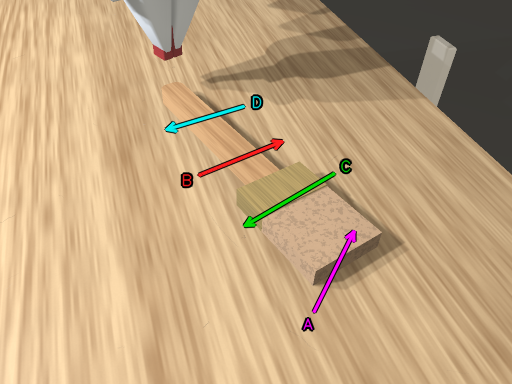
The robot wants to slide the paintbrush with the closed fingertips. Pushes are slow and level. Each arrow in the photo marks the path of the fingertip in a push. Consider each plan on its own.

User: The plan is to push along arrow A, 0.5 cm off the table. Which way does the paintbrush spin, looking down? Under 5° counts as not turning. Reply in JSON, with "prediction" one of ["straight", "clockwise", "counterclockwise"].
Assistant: {"prediction": "counterclockwise"}

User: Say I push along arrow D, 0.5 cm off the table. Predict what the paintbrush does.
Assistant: It slides, and turns counterclockwise by about 20° (seen from above).

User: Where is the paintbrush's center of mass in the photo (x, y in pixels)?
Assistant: [262, 177]
